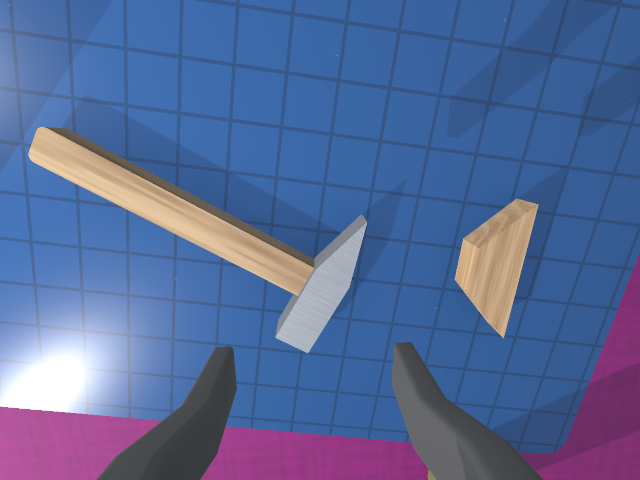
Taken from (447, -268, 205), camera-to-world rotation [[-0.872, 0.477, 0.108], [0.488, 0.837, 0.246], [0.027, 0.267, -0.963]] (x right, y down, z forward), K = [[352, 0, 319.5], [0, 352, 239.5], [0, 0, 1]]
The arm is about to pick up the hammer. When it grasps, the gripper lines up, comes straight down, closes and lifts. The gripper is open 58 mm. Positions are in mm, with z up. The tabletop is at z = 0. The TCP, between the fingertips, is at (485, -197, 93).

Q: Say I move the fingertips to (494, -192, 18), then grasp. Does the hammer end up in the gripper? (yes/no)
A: yes
